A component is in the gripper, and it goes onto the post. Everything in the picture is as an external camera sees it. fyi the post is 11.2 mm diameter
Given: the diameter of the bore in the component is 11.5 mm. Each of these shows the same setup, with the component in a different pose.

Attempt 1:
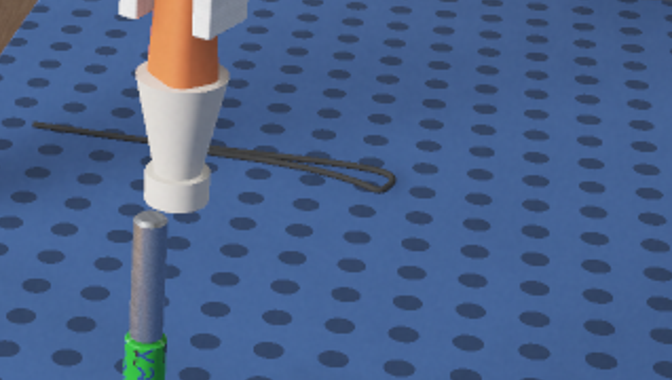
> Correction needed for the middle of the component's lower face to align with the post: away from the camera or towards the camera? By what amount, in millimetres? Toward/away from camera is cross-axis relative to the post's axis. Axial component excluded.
Away, 6.1 mm
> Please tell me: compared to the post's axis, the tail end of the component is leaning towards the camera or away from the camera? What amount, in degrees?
0°

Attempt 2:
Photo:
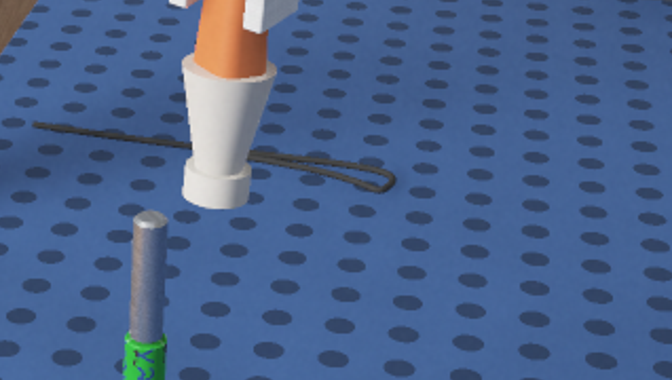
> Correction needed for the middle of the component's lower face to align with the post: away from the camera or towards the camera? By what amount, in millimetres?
Away, 11.8 mm
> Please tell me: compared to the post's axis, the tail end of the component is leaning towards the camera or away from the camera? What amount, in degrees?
Away, 4°

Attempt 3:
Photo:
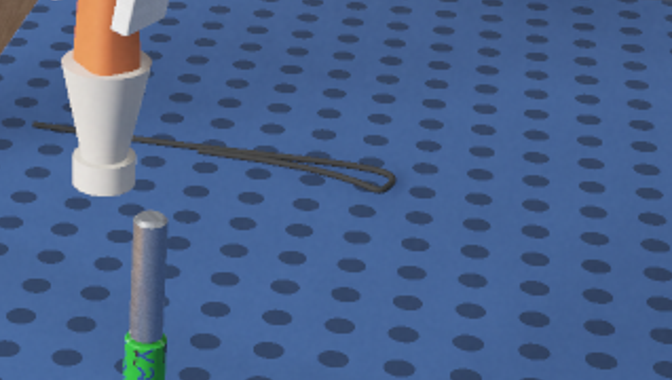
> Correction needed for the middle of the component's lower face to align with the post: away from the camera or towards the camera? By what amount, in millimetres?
Towards, 11.7 mm
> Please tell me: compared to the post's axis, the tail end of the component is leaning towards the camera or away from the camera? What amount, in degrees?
0°

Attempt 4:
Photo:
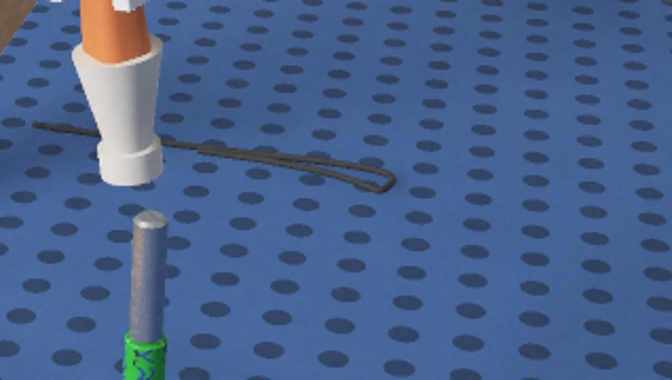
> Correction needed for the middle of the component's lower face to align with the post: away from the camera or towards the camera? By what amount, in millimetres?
Towards, 7.8 mm
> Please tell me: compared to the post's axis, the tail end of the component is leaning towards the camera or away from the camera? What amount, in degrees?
0°
